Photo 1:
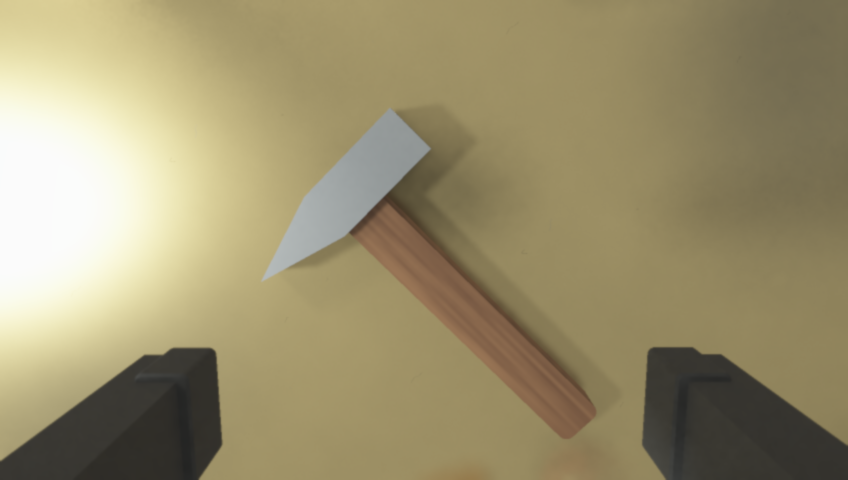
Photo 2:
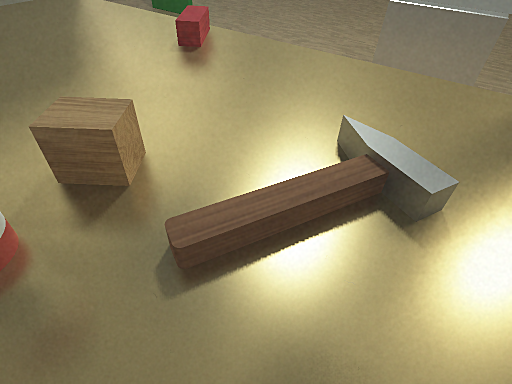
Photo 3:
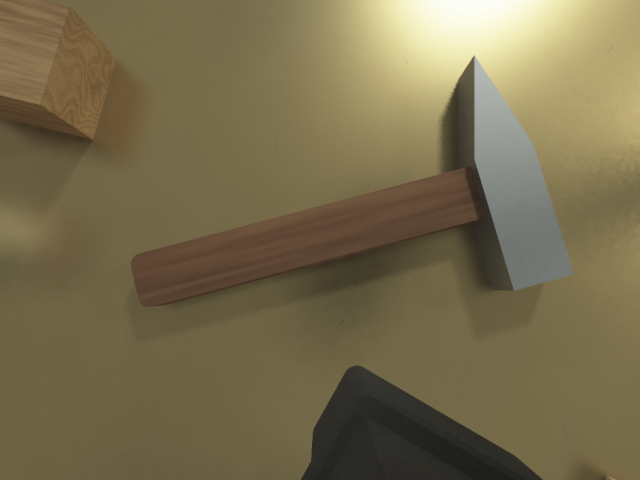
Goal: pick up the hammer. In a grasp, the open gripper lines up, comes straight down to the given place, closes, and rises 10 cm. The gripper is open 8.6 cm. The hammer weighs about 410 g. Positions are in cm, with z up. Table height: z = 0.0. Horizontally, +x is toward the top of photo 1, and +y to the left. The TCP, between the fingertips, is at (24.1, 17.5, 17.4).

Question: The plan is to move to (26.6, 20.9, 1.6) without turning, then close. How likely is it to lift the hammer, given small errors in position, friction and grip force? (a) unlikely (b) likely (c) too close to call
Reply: c

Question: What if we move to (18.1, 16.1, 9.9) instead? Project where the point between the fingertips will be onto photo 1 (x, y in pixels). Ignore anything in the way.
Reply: (471, 471)

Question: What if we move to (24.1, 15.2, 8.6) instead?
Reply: (494, 291)

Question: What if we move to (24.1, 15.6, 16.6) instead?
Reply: (517, 384)

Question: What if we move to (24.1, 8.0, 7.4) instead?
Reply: (688, 283)

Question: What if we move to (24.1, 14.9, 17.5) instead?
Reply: (561, 402)

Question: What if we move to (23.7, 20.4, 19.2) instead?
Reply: (262, 465)

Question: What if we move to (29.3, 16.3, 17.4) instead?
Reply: (495, 140)
